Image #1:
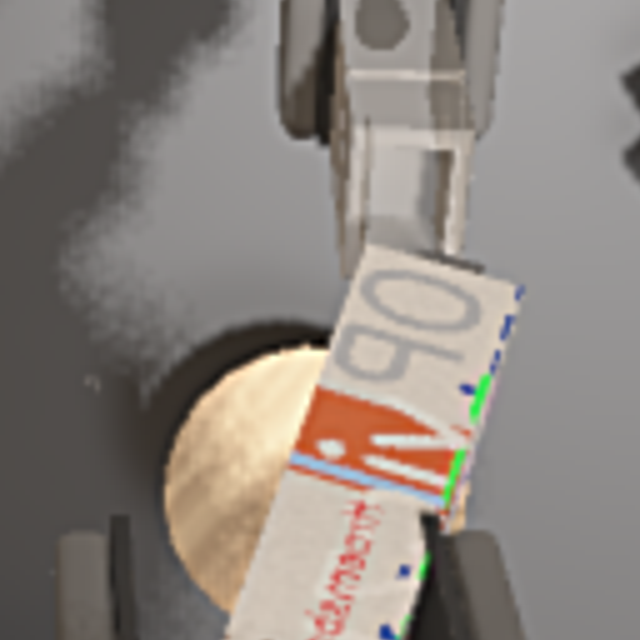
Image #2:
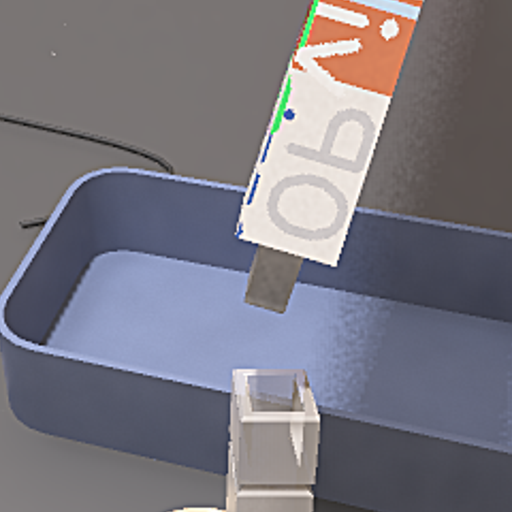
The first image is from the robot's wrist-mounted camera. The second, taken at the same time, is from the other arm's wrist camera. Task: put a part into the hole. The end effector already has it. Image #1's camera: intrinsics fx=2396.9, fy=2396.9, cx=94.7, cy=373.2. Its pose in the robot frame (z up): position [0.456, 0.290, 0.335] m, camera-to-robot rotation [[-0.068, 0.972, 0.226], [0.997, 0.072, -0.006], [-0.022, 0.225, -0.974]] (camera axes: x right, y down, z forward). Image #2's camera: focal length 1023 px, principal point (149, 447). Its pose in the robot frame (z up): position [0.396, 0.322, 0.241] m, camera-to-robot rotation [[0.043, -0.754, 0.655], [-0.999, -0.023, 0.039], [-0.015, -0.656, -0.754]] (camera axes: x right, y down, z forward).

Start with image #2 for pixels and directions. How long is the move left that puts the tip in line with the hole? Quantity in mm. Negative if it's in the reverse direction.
-2
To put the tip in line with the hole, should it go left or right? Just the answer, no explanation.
right
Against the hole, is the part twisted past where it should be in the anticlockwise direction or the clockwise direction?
clockwise
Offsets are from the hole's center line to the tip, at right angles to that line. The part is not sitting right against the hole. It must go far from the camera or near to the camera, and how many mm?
Near to the camera, by 1 mm.
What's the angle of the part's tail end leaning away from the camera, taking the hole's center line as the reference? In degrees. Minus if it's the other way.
2.6
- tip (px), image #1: (439, 304)
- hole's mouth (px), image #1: (407, 209)
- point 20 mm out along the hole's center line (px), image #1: (426, 343)
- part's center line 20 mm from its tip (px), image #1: (386, 451)
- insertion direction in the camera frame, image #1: [0.04, -0.53, 0.85]
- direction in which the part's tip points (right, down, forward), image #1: [0.29, -0.51, 0.81]
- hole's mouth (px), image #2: (274, 391)
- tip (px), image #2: (265, 296)
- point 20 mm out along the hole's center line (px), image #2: (285, 233)
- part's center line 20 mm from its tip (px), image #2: (320, 128)
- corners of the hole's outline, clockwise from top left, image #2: (246, 373), (294, 373), (304, 411), (253, 411)
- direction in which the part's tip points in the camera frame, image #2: [-0.25, 0.84, 0.47]
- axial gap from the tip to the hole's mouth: 12 mm
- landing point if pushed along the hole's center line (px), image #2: (259, 386)
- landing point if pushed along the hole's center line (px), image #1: (427, 228)
